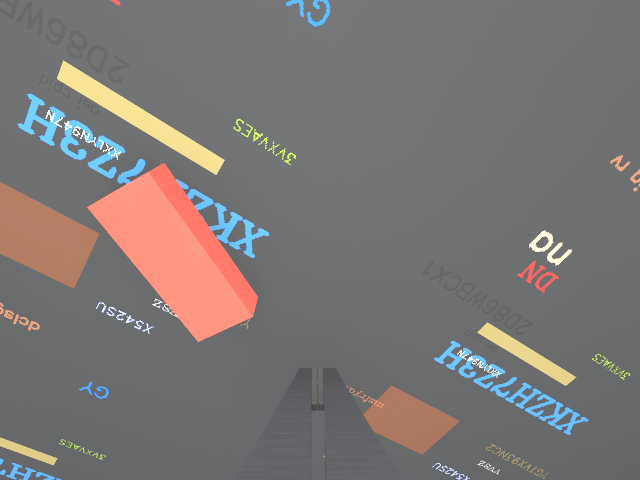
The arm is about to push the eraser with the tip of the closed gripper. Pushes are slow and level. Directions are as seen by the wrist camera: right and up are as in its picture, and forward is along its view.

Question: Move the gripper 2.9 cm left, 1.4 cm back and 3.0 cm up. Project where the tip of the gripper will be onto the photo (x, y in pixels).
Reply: (231, 297)

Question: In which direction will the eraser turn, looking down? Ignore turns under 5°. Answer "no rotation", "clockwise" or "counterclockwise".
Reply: no rotation
